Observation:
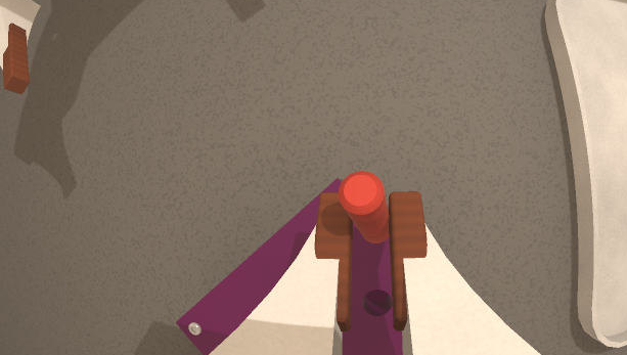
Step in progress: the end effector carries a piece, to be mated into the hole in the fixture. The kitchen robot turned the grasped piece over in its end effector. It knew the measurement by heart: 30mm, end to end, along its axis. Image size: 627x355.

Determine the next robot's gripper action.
Tilt the piece's back end 6° right and 19° down in the image, pivoting on its tip. Move the piece 21.4 mm down in the image. Then push it straight in.
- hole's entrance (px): [377, 303]
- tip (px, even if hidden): [376, 229]
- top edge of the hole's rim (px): [377, 289]
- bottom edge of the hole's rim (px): [377, 316]
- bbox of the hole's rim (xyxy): [362, 289, 392, 316]
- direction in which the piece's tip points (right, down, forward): [0.09, 0.47, 0.88]
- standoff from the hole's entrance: 5.7 mm
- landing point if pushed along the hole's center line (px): [376, 226]
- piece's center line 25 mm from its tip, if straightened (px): [379, 248]
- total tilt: 20°
